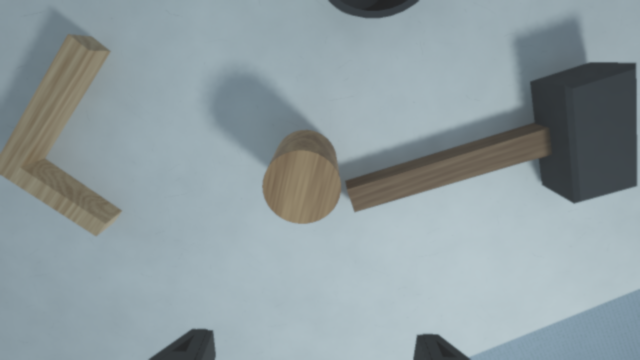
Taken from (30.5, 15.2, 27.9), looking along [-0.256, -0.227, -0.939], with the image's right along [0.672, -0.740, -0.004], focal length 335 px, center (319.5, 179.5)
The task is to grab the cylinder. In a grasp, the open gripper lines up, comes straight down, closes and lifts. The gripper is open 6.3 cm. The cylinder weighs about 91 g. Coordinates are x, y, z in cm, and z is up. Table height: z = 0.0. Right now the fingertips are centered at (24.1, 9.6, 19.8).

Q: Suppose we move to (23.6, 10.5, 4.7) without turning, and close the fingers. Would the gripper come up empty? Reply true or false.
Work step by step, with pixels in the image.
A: Open fingertips: (263, 176) and (348, 178)
Their height above the table: 4.7 cm
Way in: clear.
The fingers overlap it by 2.0 cm from their tips.
Width at the pads: 5.3 cm
Once gripped, the pads press on it head-on.
Weight: about 91 g
Center of mass: (304, 172), 0.1 cm horizontally from the middle of where it's gripped
The pads can hold that.
Answer: false

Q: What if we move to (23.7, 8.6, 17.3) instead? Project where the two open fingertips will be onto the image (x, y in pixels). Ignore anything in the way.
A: (249, 311) and (408, 315)

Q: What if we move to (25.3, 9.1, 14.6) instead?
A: (275, 243) and (413, 246)

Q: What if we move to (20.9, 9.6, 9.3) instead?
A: (234, 239) and (334, 241)

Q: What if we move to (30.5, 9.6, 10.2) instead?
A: (339, 131) and (457, 134)

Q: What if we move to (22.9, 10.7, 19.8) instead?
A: (165, 345) and (363, 350)

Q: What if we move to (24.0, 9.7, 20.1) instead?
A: (209, 349) and (414, 354)

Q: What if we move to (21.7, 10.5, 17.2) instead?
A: (181, 312) and (338, 315)
